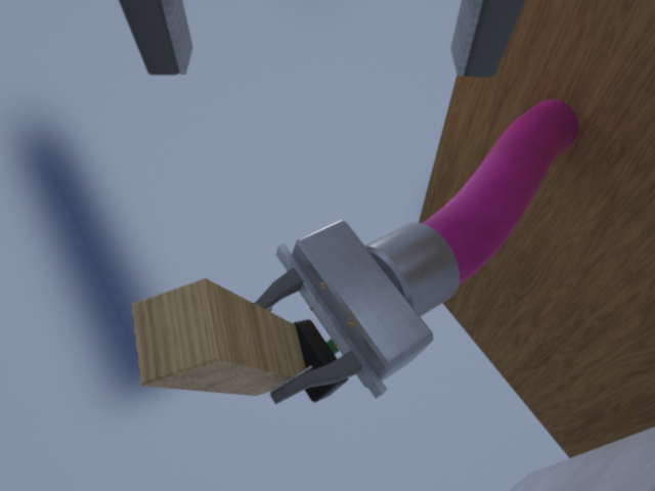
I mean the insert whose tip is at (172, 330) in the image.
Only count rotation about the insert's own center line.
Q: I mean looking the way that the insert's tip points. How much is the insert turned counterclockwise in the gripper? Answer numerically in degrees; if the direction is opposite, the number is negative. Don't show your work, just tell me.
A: 19.2
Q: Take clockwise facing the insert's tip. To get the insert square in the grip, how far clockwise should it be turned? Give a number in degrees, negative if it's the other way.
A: -19.2
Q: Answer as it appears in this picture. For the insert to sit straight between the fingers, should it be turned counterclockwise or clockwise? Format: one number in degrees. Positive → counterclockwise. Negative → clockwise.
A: 19.2
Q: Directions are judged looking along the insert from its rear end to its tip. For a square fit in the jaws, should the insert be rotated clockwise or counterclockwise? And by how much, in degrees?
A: Clockwise, 19.2°
